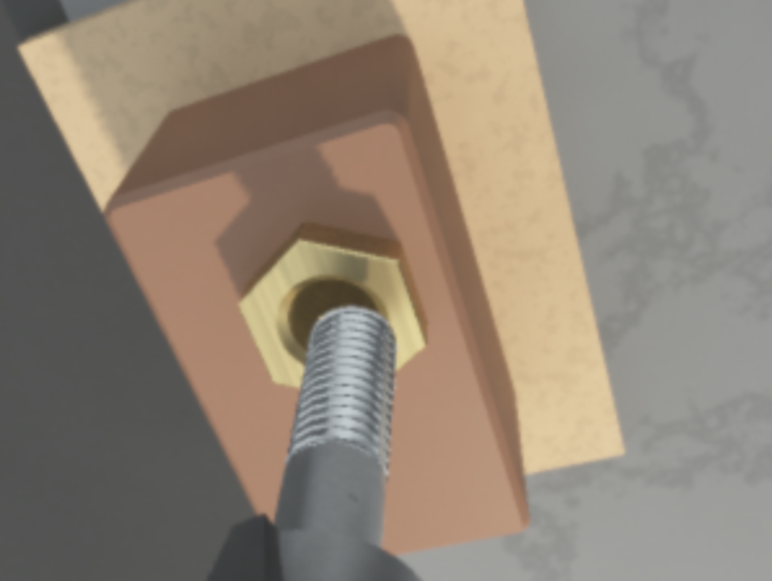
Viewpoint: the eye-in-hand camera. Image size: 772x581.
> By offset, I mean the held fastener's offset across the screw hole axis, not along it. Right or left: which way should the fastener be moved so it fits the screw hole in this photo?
left

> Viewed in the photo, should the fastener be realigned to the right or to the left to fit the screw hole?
Left

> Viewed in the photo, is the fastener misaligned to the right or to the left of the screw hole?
Right

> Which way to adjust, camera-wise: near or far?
Far.

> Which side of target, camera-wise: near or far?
Near.

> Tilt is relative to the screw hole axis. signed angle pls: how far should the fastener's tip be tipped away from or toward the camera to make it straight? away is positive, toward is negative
+3°

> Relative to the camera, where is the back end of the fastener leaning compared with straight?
Away from the camera

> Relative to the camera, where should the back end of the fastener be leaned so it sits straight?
Toward the camera
